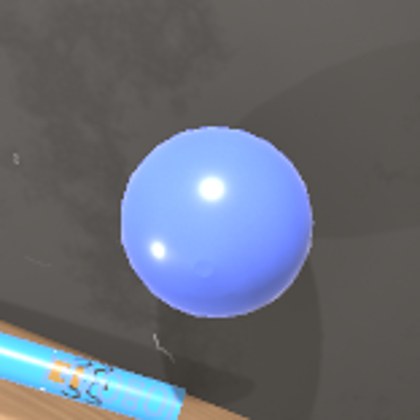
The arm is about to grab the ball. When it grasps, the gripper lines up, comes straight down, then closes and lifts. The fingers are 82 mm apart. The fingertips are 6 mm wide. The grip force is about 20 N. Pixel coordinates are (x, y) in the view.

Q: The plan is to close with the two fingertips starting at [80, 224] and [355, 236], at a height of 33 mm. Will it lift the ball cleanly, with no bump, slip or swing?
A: Yes.
